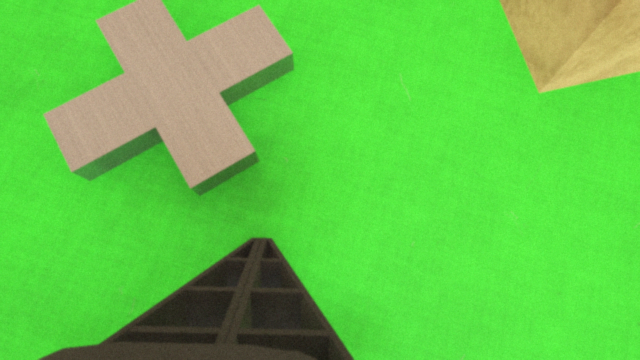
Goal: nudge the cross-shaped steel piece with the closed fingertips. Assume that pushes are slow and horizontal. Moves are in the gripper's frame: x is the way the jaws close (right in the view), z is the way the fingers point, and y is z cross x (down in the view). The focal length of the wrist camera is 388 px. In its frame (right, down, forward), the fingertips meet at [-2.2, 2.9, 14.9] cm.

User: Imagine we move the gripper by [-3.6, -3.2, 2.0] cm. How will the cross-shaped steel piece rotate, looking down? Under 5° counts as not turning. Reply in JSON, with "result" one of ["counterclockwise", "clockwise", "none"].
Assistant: {"result": "clockwise"}
